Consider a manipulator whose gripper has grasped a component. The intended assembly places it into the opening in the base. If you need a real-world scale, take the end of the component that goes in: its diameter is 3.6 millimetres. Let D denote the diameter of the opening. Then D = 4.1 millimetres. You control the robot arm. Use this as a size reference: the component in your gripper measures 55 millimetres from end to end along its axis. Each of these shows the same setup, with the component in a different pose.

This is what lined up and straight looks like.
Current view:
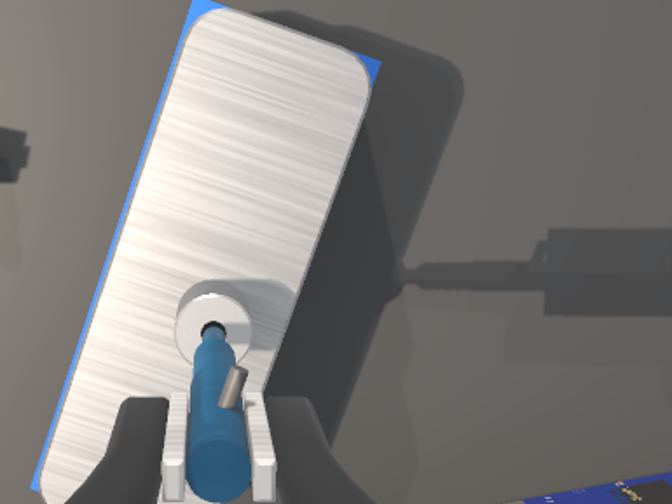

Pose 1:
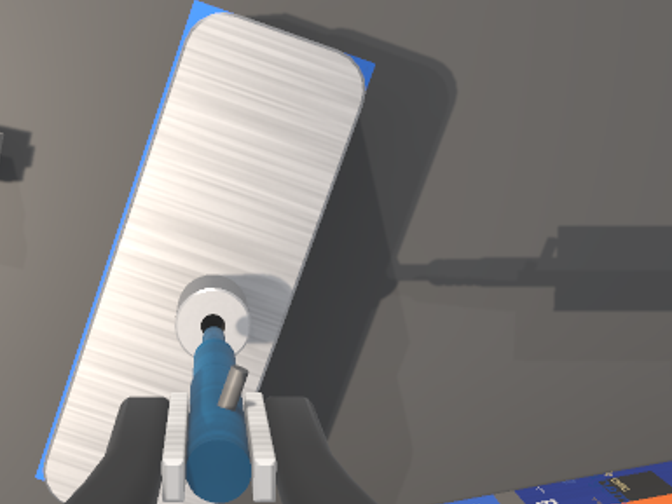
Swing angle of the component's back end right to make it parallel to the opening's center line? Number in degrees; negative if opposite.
0

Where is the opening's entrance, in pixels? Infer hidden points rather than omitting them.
(213, 326)

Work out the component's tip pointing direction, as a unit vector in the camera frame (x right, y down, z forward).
[0.00, -0.13, 0.99]

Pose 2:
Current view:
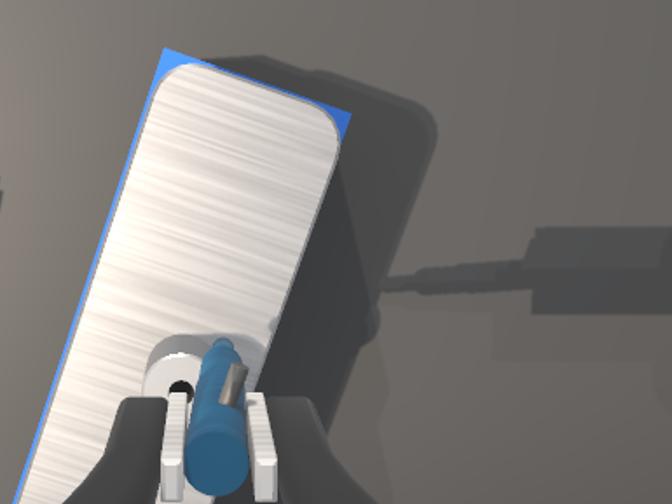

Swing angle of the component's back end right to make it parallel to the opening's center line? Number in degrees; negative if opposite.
2

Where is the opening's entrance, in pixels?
(181, 393)

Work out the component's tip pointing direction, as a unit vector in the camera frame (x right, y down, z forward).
[0.03, -0.09, 1.00]

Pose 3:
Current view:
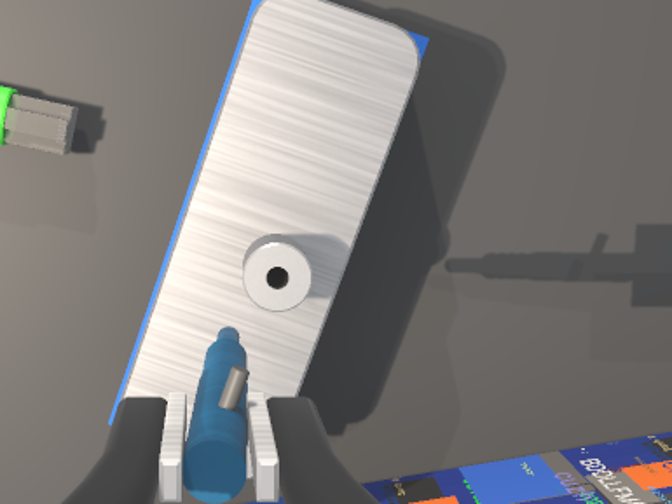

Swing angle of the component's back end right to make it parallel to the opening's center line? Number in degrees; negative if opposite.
0

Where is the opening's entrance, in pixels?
(277, 278)

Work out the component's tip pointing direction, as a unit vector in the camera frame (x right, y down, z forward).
[0.05, -0.13, 0.99]

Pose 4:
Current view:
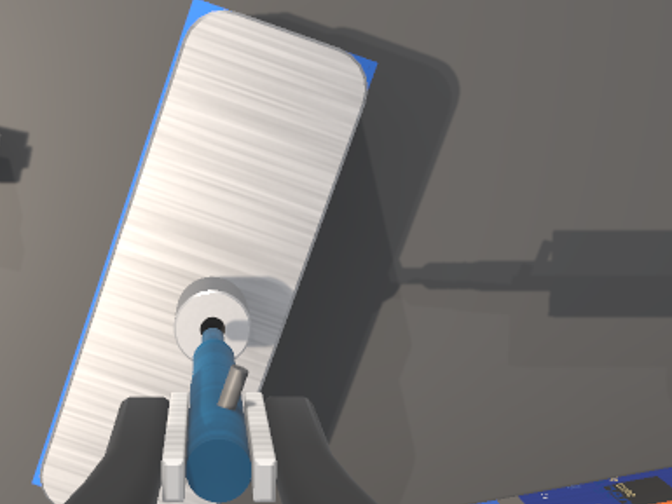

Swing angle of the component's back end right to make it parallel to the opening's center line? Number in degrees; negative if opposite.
0

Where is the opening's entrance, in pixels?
(212, 329)

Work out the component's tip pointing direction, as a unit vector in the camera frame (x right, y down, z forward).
[0.00, -0.13, 0.99]

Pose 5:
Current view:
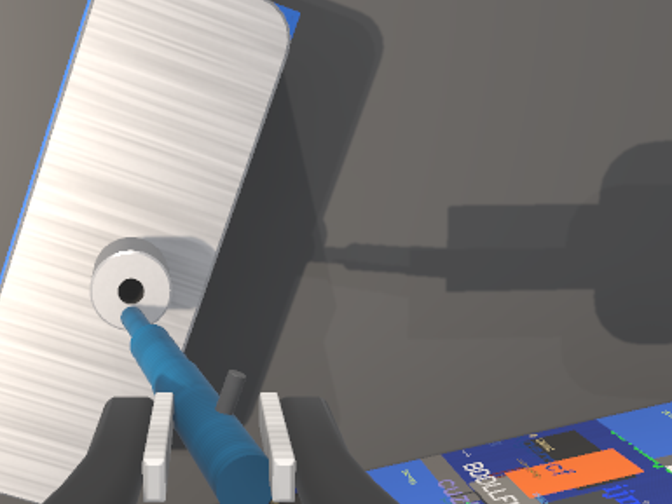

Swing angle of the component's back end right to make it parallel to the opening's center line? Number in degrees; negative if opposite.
-12

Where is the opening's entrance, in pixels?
(131, 291)

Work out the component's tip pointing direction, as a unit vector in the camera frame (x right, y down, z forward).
[-0.29, -0.23, 0.93]

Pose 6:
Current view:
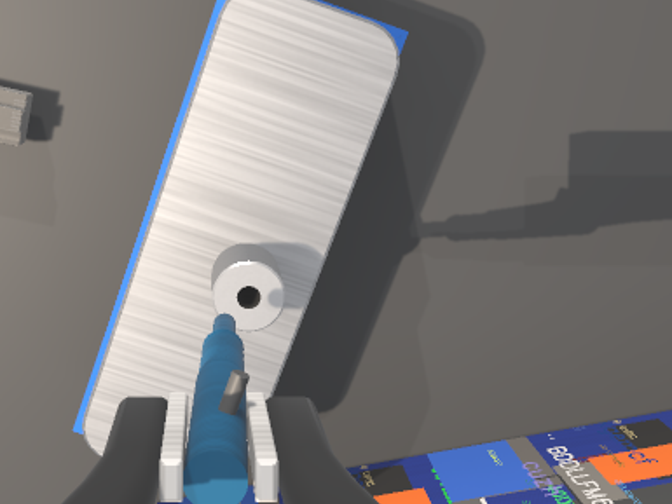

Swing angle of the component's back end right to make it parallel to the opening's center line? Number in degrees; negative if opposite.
2

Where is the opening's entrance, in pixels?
(248, 297)

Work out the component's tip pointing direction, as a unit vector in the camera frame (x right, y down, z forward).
[0.04, -0.19, 0.98]

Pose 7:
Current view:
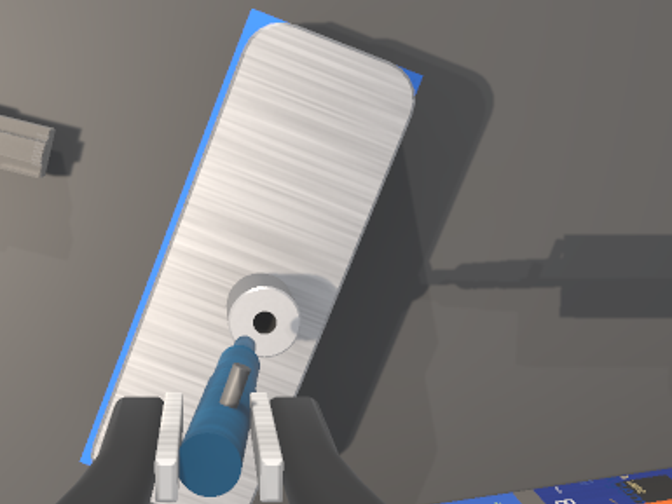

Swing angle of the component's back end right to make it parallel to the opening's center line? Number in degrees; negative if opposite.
6

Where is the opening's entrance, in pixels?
(264, 322)

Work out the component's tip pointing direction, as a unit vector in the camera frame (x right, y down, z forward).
[0.11, -0.09, 0.99]
